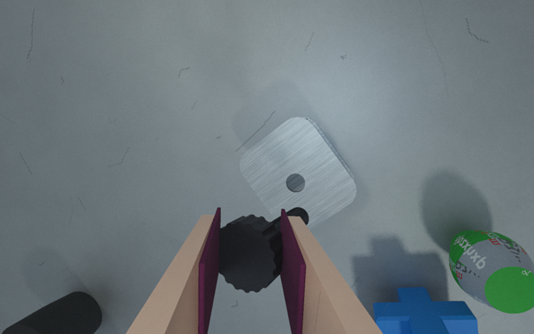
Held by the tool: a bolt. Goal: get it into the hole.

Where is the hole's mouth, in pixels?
(295, 183)
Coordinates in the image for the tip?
(299, 217)
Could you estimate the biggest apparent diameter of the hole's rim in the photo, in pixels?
19
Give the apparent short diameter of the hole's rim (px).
19
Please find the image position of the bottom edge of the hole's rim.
(295, 192)
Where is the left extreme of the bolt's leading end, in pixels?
(289, 215)
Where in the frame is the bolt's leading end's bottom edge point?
(299, 227)
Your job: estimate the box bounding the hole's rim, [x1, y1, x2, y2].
[286, 173, 305, 192]
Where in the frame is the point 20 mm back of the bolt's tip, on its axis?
(274, 234)
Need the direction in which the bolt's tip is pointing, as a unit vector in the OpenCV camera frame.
[0.46, -0.13, 0.88]
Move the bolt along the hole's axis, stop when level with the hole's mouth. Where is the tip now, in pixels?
(305, 199)
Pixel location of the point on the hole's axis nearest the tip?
(286, 196)
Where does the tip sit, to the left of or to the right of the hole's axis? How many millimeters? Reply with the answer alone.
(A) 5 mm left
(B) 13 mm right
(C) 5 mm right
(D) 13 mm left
C
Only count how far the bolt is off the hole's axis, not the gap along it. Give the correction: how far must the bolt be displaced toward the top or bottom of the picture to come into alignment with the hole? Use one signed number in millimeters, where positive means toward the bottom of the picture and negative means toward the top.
-7 mm
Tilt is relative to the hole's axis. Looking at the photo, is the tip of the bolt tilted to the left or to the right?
To the right.
